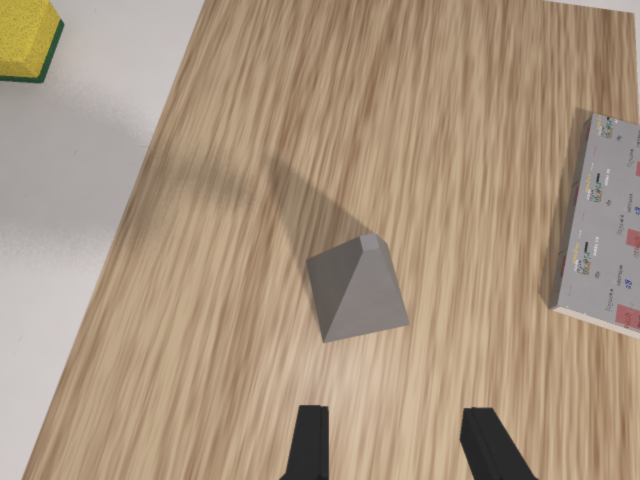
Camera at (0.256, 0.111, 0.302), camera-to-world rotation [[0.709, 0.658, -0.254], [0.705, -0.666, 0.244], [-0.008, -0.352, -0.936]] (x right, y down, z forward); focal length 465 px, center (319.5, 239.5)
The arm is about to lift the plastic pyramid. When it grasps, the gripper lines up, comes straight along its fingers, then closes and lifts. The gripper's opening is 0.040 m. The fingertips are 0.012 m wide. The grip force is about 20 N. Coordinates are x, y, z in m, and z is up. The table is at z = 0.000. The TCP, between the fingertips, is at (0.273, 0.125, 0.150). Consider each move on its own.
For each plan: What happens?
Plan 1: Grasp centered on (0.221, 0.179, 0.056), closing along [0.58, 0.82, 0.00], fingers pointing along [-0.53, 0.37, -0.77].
It's held firmly, and lifts cleanly.
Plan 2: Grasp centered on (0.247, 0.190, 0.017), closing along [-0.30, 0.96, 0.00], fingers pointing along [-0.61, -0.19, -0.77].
It slips out as the fingers close.
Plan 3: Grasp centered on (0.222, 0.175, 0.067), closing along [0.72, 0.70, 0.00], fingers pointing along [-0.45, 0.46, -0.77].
It's held firmly, and lifts cleanly.
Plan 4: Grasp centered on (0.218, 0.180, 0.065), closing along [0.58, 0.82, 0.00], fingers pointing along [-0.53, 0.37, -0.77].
It's held firmly, and lifts cleanly.
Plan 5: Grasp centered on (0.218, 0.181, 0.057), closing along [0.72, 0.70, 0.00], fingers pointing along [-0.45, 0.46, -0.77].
It's held firmly, and lifts cleanly.
